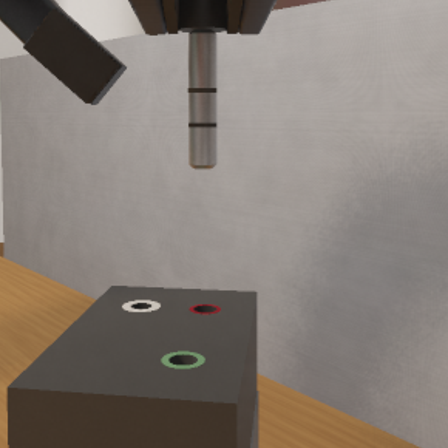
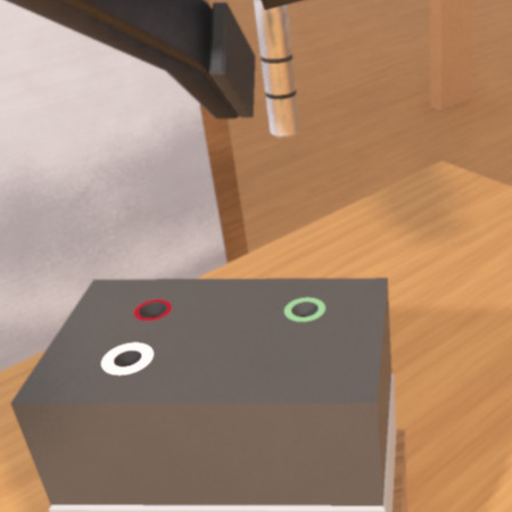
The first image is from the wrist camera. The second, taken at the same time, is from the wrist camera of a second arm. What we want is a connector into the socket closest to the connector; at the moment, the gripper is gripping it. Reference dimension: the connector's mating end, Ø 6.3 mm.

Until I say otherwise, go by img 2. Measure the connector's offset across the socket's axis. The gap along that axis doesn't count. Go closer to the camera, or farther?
Closer.

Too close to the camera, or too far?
Too far.
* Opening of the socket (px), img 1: (183, 360)
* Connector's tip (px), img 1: (202, 168)
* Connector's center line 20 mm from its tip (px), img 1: (202, 76)
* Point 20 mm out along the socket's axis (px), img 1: (182, 272)
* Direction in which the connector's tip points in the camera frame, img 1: [0.00, 1.00, 0.07]
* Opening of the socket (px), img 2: (304, 309)
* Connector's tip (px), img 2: (285, 134)
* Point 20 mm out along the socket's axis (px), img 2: (296, 237)
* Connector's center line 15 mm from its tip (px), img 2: (277, 66)
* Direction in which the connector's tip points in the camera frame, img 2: [0.02, 0.85, 0.53]
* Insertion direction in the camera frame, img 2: [0.02, 0.85, 0.53]
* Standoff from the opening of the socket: 43.2 mm
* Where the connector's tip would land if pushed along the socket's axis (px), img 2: (304, 299)
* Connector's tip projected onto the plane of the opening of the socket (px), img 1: (203, 359)

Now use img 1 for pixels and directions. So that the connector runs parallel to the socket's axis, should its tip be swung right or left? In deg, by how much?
0°

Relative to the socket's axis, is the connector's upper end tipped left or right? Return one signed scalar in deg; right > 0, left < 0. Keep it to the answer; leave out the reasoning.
0
